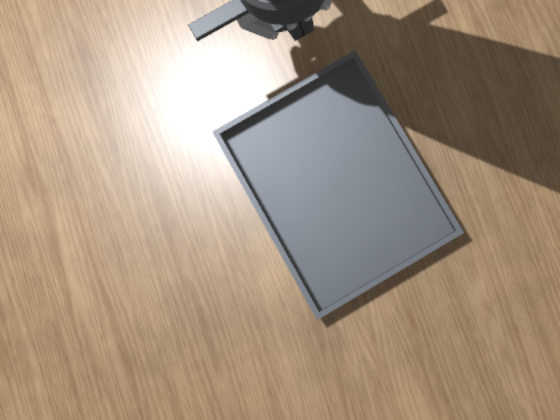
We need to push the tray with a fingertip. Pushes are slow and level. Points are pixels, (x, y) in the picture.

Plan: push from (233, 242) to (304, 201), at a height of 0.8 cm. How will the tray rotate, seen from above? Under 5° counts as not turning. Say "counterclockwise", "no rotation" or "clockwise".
no rotation
